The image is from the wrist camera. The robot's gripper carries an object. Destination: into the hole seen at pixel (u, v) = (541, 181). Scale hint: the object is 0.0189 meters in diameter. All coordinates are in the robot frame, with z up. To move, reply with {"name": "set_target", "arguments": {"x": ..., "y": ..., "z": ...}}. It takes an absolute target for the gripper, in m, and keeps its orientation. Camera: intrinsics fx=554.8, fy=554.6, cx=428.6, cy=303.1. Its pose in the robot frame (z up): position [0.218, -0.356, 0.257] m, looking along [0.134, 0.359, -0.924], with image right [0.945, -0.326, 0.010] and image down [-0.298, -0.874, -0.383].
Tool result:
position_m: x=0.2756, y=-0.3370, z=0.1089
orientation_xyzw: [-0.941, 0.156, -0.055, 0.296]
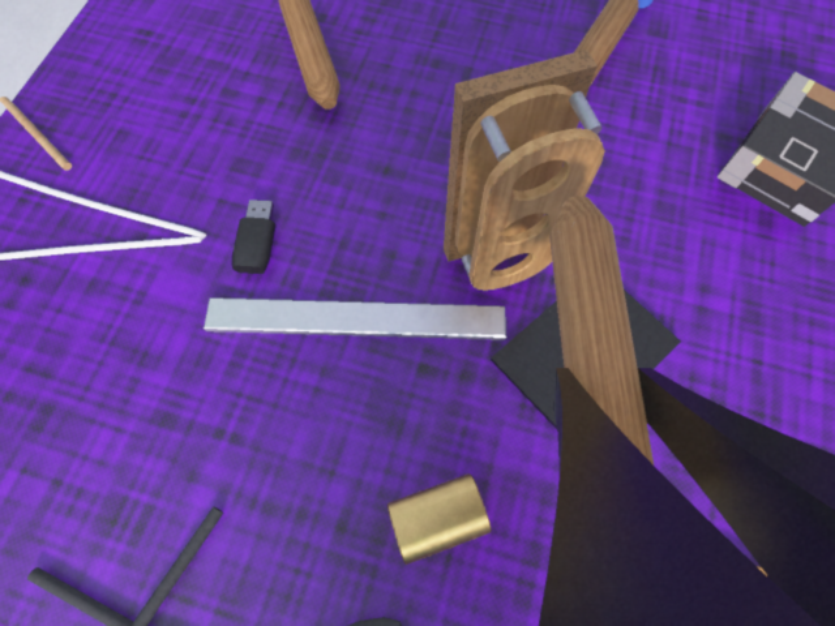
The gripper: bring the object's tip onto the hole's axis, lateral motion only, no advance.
{"name": "set_target", "arguments": {"x": 0.2752, "y": -0.3370, "z": 0.0943}}
